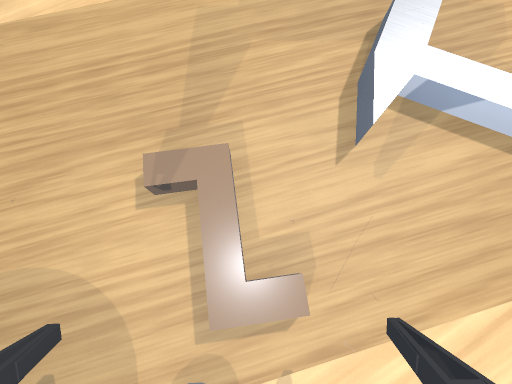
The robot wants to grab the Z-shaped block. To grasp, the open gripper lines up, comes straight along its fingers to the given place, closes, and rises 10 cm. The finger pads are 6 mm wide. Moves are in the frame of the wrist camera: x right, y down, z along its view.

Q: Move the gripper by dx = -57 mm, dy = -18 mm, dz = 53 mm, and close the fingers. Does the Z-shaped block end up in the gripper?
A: No

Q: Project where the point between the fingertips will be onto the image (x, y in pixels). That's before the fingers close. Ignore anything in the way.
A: [126, 242]
